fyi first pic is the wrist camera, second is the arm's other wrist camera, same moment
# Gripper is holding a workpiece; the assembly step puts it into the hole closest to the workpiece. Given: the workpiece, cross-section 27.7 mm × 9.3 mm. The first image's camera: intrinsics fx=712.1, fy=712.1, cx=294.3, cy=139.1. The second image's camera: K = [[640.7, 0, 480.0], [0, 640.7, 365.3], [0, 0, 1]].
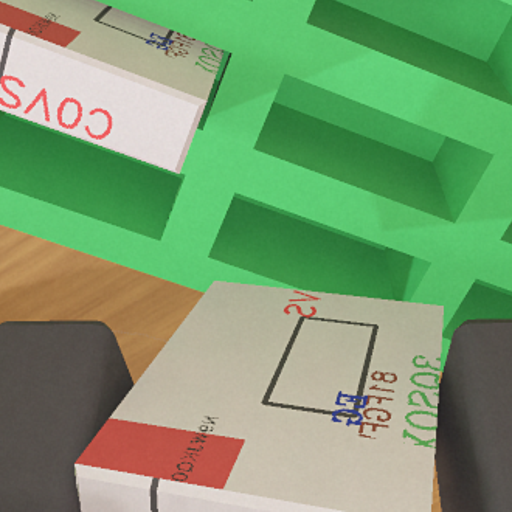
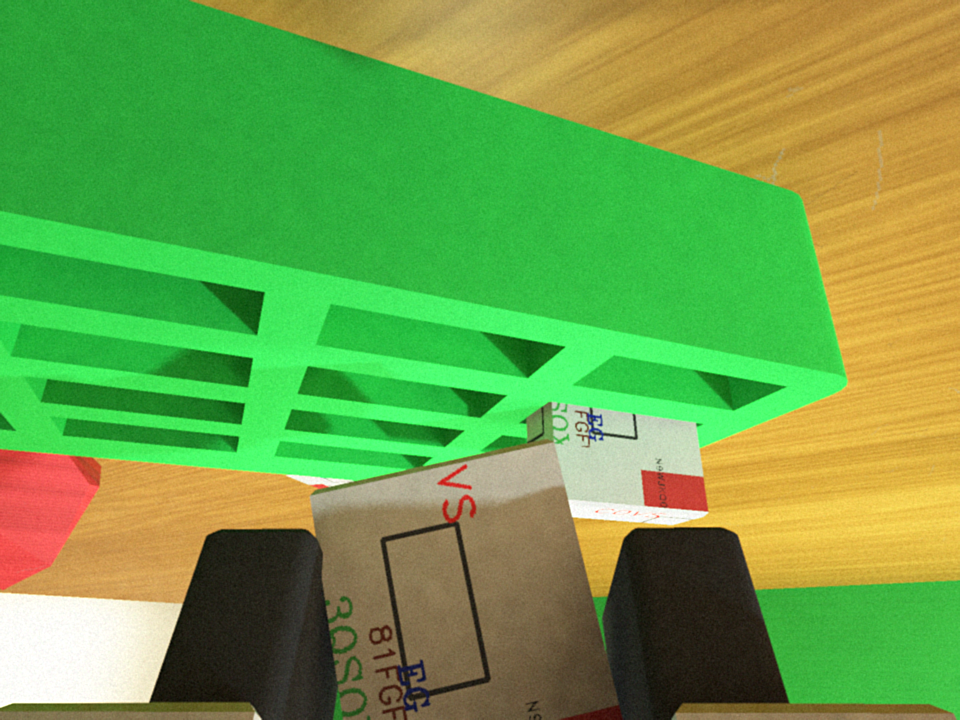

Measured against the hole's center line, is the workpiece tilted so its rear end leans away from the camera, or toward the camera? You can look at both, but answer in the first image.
Toward
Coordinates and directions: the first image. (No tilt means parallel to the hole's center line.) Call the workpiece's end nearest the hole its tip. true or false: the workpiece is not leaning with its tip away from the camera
false
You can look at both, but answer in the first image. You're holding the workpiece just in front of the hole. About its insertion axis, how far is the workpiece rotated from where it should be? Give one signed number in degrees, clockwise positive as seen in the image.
-23°
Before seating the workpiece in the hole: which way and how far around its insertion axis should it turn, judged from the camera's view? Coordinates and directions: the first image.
clockwise 23°
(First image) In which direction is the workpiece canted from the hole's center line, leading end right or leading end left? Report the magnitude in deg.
Right, 12 degrees
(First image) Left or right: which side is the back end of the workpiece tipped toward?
Left
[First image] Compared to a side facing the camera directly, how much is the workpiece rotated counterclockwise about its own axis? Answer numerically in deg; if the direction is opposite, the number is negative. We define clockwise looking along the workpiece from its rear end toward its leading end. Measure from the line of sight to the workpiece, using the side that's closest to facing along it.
17
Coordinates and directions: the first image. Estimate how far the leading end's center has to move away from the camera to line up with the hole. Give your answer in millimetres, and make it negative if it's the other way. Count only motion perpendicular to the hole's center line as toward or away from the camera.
1.0
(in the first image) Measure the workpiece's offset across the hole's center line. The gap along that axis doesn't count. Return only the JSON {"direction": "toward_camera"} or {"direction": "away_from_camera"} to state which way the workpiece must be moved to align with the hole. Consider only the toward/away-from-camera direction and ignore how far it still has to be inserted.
{"direction": "away_from_camera"}
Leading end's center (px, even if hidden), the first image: [325, 325]
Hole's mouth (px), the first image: [319, 260]
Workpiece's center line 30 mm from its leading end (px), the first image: [257, 507]
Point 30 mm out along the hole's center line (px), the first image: [324, 425]
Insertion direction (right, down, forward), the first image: [0.01, -0.41, 0.91]
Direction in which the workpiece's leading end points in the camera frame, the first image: [0.23, -0.25, 0.94]
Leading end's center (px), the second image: [435, 467]
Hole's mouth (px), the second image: [441, 345]
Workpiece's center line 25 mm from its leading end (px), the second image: [480, 693]
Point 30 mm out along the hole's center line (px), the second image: [434, 597]
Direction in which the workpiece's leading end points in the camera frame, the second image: [-0.21, -0.95, 0.24]
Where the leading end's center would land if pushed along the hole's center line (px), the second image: [438, 349]
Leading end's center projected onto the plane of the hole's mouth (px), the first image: [322, 254]
